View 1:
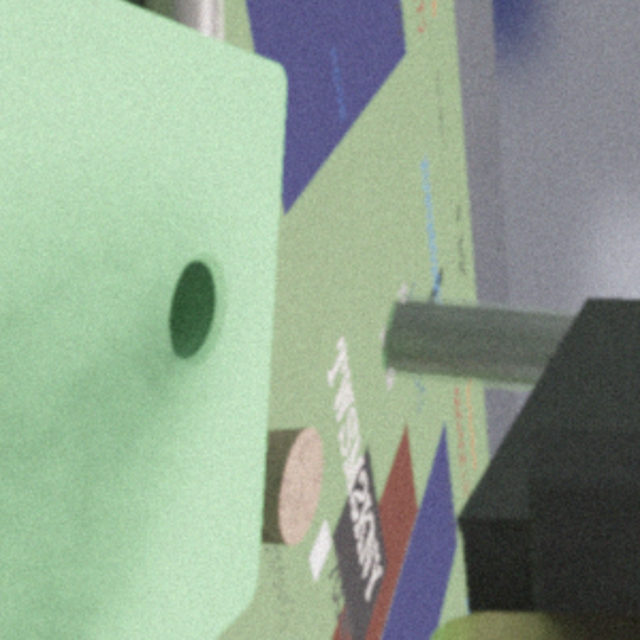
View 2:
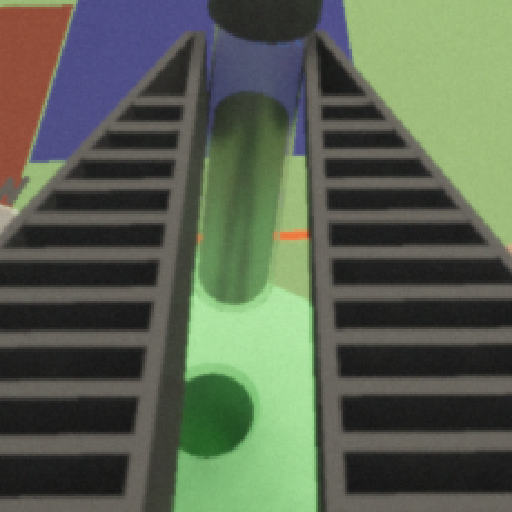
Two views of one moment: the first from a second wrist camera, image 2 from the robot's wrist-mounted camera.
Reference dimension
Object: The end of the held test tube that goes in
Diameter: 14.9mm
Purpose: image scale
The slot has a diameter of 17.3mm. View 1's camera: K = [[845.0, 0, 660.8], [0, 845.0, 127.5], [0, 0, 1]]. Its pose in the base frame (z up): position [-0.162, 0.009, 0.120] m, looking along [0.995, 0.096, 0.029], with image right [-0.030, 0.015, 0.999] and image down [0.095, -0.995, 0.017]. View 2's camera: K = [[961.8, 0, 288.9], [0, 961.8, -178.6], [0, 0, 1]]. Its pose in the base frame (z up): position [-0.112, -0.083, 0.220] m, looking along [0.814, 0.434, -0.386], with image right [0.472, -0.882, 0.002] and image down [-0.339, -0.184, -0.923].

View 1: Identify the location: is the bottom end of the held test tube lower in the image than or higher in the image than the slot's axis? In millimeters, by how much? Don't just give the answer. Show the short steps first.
Tip at (392, 334), slot at (199, 309)
Gap along the axis ≈ 33.5 mm
Pushed straight in, it lands at (205, 332)
Its miss has a component of 23.7 px down in the image
Scale that way ≈ 5.76 px/mm
Offset = 23.7 / 5.76 = 4.1 mm
So: Lower, 4.1 mm
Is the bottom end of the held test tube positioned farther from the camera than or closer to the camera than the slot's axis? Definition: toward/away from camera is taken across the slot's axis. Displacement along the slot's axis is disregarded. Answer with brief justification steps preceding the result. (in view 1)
View 1: tip at (392, 334), slot at (199, 309)
View 2: tip at (232, 281), slot at (209, 409)
Let g be the gap along the axis, d the offset away from view 1's camera, and s the offset downward in view 1
s ≈ 4.1 mm
In view 1 it looks 31.3 mm out along the axis: 0.9 g + 0.44 d - 0.01 s = 31.3
In view 2 it looks 5.1 mm across the axis (right is positive): 0.68 d + 0.74 s = 5.1
Solving: g = 33.3 mm, d = 3.0 mm
So: Farther
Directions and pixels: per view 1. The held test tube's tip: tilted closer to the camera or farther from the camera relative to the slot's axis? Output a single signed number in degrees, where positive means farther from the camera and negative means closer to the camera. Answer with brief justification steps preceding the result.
If it were straight, the held test tube would be seen about 75° from end-on
It's seen about 78° from end-on
Its back end leans 78 - 75 = 3° farther from the camera, so its tip points closer to the camera
So: -3
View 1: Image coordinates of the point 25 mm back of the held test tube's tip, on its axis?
(529, 347)
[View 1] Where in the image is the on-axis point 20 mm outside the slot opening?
(313, 310)
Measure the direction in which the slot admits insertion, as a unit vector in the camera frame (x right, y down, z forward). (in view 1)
[-1.00, -0.02, -0.03]
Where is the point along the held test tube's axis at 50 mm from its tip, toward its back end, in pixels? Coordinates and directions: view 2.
(259, 52)
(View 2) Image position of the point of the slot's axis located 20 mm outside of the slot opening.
(206, 335)
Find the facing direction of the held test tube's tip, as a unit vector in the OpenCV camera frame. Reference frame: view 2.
[-0.11, 0.92, 0.38]
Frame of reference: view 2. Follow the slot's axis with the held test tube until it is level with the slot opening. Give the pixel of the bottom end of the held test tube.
(235, 408)
